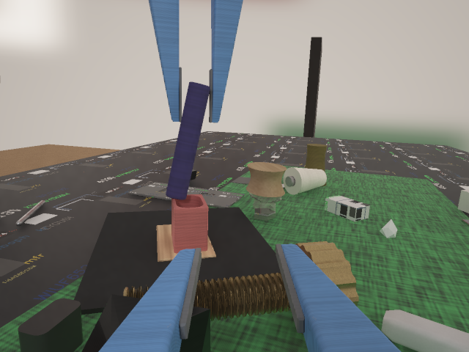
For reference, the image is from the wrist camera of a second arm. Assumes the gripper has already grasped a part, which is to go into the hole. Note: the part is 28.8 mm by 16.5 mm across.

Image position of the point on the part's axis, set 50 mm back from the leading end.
(189, 135)

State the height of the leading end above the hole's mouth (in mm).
2.6 mm

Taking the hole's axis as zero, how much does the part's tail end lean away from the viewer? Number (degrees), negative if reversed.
1

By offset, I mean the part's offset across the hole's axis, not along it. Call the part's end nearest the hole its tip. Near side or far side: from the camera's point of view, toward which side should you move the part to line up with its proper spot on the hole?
Near side

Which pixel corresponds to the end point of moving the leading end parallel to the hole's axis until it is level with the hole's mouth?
(176, 197)

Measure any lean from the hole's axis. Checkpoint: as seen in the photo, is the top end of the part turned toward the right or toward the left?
right

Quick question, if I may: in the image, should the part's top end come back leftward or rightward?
It should come back 12° leftward.

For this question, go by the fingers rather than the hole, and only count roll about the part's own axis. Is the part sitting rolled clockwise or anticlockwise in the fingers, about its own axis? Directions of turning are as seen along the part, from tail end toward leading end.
clockwise

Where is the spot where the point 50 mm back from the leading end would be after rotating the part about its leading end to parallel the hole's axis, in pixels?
(176, 134)

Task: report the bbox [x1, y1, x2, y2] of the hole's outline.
[174, 195, 203, 207]

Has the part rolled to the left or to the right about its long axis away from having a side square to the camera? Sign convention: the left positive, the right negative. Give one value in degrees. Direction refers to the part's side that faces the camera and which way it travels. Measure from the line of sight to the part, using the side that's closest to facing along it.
1

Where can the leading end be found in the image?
(176, 194)

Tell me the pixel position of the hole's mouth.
(188, 201)
